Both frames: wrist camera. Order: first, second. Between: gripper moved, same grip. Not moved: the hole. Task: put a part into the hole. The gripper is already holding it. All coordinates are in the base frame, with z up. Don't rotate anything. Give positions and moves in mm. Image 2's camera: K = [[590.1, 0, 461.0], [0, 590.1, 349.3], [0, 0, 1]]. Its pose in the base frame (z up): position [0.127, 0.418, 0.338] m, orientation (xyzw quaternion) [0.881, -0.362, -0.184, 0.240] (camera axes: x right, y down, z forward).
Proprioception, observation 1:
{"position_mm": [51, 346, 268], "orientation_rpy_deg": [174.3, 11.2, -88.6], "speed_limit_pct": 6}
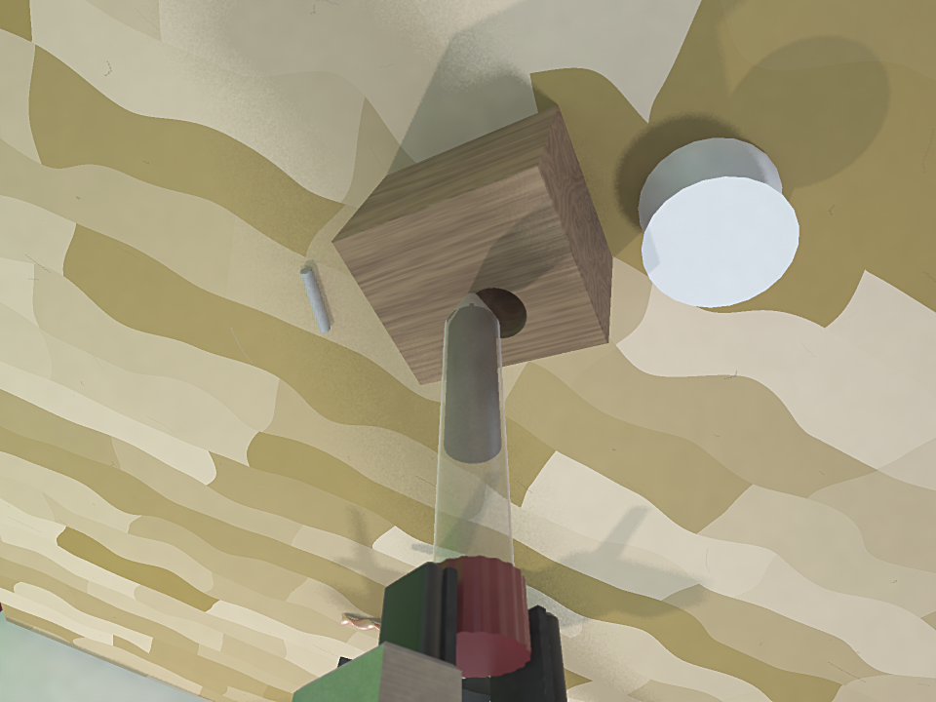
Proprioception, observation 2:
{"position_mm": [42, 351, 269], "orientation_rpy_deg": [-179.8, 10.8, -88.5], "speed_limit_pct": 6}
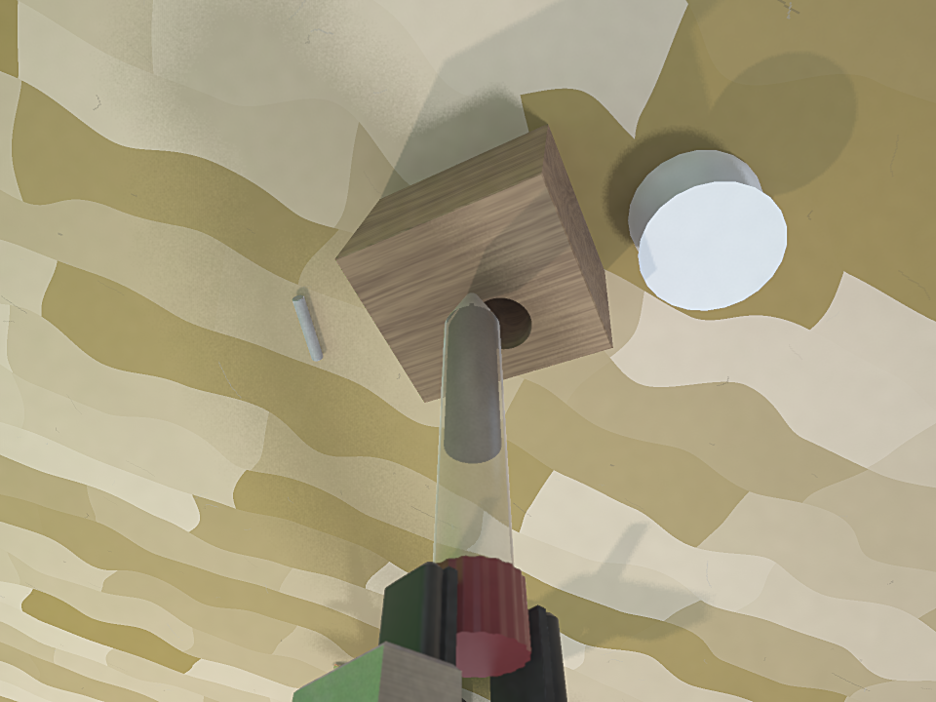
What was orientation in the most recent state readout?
[-179.8, 10.8, -88.5]

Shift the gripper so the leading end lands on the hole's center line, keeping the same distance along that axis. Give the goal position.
[42, 337, 269]

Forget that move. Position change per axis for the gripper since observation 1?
[-9, 5, 1]
